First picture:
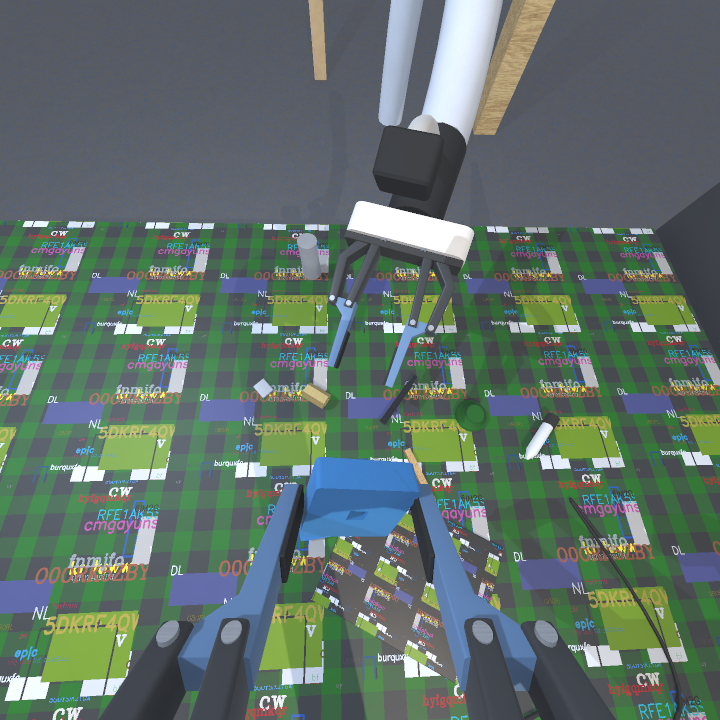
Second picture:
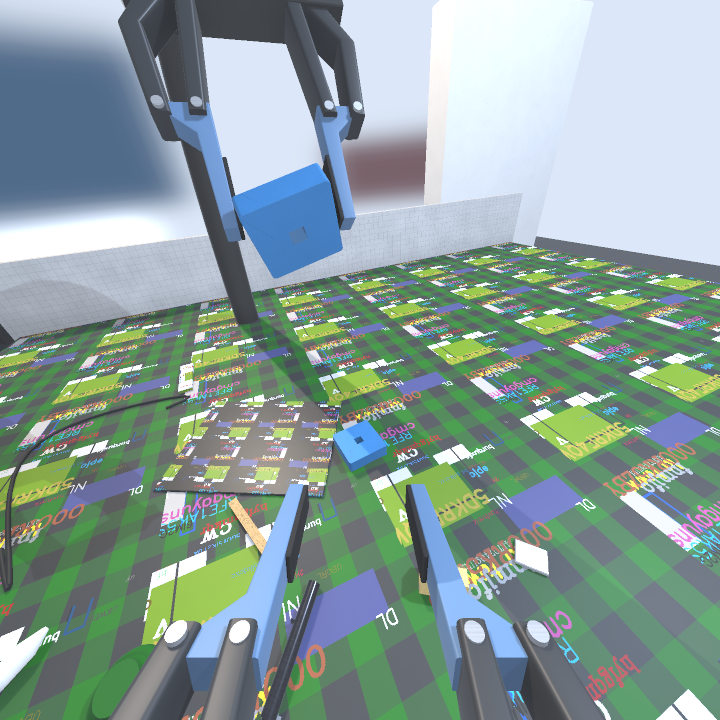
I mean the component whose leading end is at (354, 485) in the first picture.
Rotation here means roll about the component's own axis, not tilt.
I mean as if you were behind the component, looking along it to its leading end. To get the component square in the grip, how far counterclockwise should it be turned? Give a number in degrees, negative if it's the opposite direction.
+16

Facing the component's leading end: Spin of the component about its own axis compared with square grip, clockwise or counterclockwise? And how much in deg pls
Counterclockwise, 16°

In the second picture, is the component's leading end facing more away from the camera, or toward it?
Toward
